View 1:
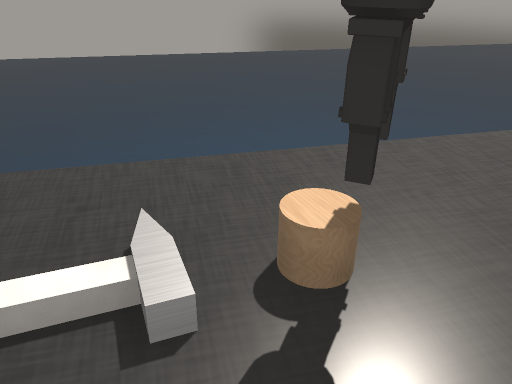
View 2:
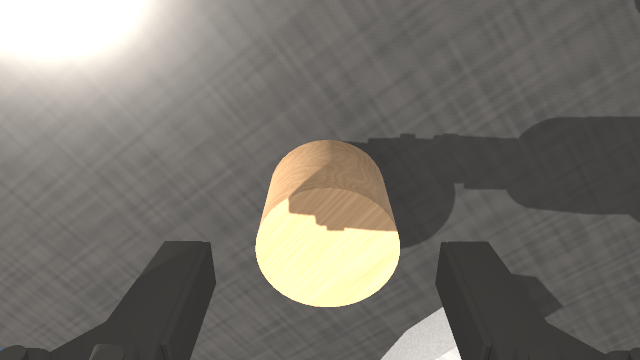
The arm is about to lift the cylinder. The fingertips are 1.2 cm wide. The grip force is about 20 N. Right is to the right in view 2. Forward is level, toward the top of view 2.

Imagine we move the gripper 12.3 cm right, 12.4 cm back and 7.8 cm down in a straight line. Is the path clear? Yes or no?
No
